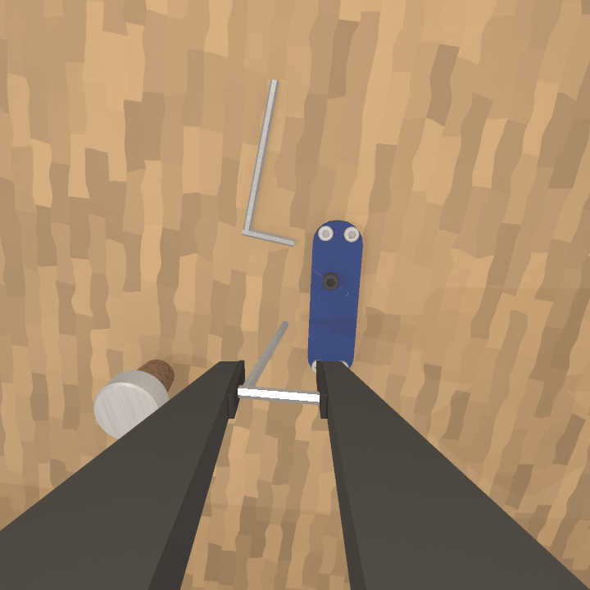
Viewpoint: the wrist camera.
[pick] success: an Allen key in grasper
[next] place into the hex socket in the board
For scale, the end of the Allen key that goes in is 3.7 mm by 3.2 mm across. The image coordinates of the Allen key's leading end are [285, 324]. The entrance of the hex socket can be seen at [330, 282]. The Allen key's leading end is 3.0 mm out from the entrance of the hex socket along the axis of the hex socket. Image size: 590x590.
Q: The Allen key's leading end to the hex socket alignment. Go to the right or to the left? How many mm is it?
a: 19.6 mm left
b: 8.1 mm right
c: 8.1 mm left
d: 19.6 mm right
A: d

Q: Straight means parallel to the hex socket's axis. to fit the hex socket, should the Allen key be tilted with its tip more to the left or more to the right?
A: left

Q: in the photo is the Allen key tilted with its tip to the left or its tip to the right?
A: right

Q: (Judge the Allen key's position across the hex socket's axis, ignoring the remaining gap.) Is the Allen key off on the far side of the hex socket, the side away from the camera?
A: Yes

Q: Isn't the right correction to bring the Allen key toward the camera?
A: Yes

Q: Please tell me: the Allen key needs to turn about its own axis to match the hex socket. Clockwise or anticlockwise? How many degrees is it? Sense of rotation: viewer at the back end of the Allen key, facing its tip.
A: Hard to tell from this view: somewhere between 25.0° clockwise and 4.0° anticlockwise. A closer look or another angle would help.

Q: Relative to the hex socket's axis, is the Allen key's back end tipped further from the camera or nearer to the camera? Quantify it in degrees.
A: 1.4° nearer
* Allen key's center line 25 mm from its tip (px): [273, 344]
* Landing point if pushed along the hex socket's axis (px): [285, 322]
